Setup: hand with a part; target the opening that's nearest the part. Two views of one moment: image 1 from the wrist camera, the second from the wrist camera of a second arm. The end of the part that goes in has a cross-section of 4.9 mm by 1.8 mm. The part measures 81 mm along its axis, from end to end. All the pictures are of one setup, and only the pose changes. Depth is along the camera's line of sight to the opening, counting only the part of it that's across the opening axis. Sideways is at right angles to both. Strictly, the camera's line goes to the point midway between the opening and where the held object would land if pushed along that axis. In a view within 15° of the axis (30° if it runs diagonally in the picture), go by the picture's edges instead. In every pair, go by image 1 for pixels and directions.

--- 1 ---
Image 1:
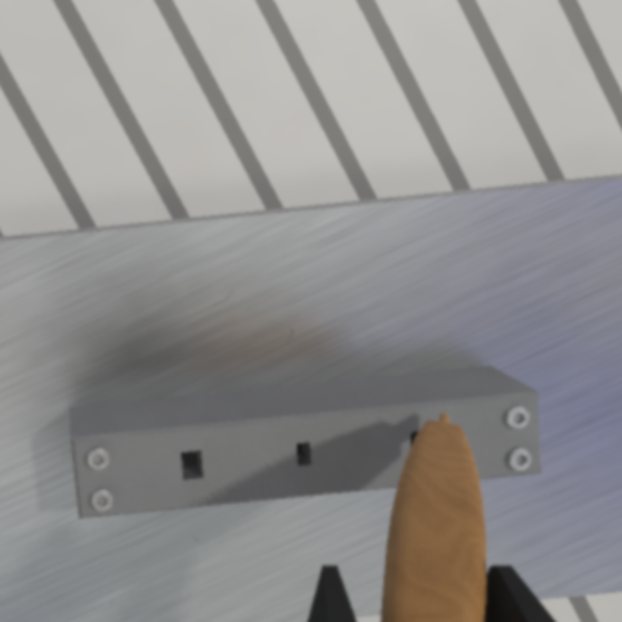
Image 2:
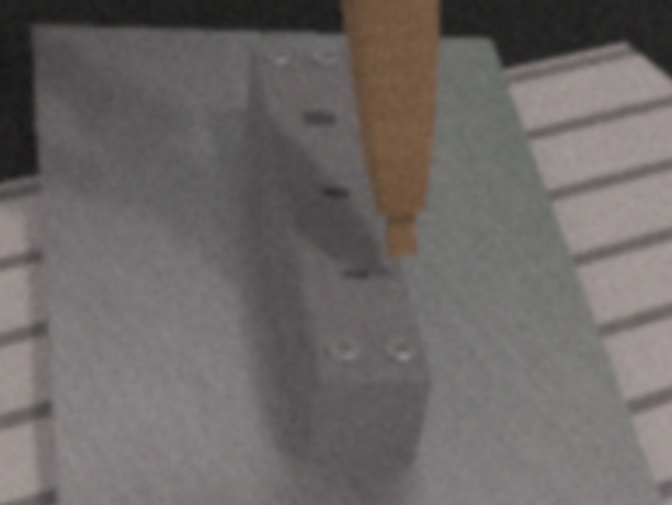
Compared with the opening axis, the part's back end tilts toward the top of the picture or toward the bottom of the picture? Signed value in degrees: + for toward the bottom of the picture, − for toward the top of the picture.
25

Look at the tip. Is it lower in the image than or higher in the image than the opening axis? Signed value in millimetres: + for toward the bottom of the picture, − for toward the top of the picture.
-7.0
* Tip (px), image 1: [443, 422]

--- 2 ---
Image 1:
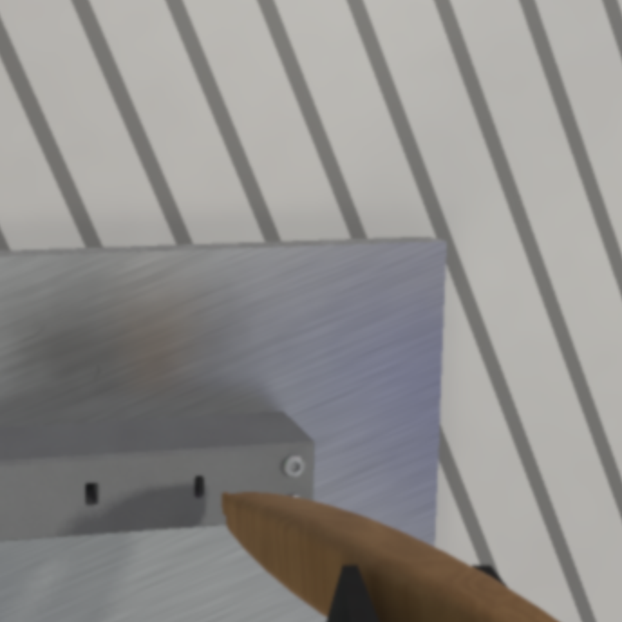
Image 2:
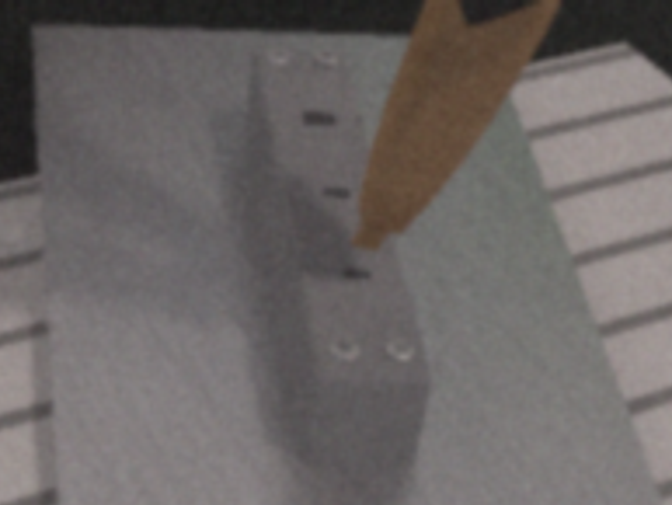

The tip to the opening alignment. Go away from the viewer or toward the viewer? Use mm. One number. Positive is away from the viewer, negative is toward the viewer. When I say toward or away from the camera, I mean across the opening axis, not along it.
-1.8

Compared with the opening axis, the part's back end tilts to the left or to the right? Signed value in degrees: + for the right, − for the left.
16

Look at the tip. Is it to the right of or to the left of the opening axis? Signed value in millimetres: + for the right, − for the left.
2.9
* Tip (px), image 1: [225, 503]

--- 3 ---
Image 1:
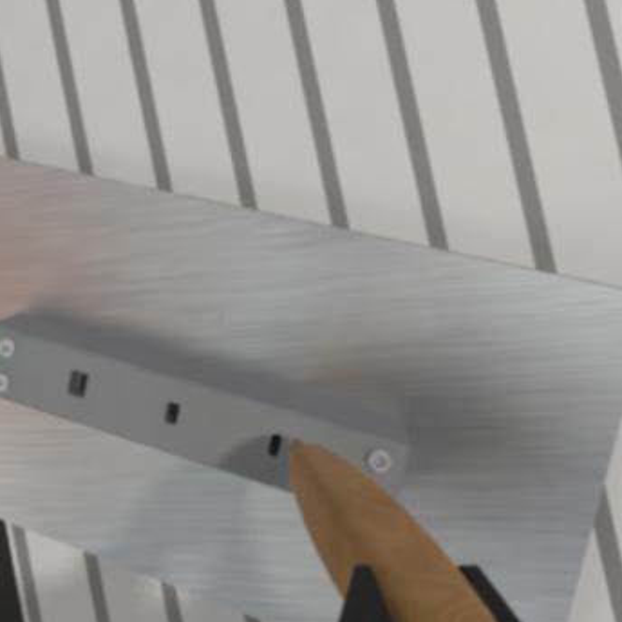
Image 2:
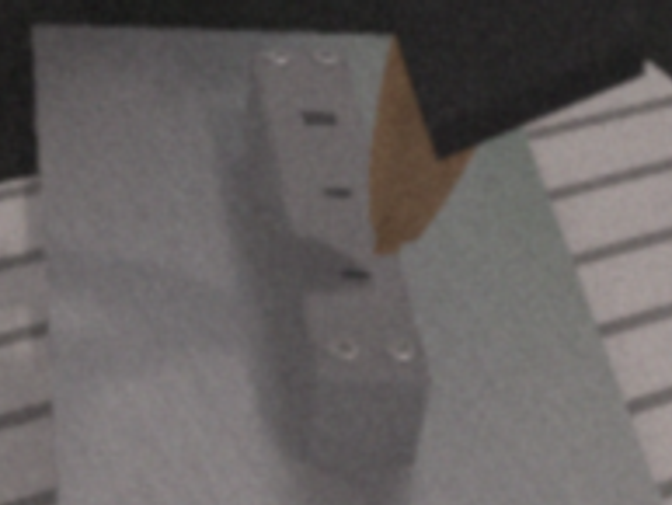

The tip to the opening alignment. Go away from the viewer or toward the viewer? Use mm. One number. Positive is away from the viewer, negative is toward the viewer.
3.2

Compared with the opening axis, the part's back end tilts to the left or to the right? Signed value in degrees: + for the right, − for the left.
20

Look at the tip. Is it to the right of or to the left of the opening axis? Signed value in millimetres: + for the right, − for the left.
4.5
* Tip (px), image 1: [296, 448]
